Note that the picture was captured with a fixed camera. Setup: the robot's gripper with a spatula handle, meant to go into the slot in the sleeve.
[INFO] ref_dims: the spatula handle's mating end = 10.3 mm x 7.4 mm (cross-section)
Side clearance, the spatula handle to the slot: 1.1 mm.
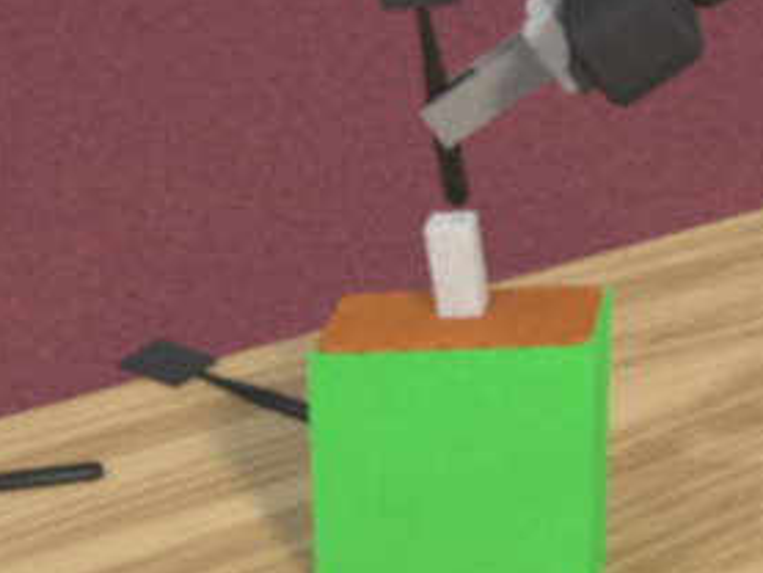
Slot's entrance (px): [449, 220]
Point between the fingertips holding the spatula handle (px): [435, 122]
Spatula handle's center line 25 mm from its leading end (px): [448, 146]
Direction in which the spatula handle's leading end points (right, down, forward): [0.15, 0.92, 0.37]
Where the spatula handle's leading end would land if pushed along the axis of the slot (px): [459, 211]
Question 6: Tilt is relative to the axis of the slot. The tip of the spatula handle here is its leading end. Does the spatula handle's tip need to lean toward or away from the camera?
It needs to lean toward the camera.
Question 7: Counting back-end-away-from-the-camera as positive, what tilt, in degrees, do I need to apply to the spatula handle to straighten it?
5 degrees
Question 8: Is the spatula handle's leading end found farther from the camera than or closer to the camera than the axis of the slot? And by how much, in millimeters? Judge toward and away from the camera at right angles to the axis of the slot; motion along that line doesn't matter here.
Can't tell exactly from this view: somewhere between 1.0 mm closer and 11.0 mm farther. A closer look or another angle would help.
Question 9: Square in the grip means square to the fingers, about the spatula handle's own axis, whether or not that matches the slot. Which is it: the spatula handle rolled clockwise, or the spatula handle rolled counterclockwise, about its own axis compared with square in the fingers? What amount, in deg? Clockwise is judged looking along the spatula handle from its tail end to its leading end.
Hard to tell from this view: probably between 46° clockwise and 2° counterclockwise. I'd look again from closer, or from another side.
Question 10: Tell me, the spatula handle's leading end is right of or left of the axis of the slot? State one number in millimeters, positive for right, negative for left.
4.3
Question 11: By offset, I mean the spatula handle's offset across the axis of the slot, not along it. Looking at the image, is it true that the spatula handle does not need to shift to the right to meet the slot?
Yes
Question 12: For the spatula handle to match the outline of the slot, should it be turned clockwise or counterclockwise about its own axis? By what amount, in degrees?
Can't tell exactly from this view: somewhere between 39° clockwise and 9° counterclockwise. I'd look again from closer, or from another side.
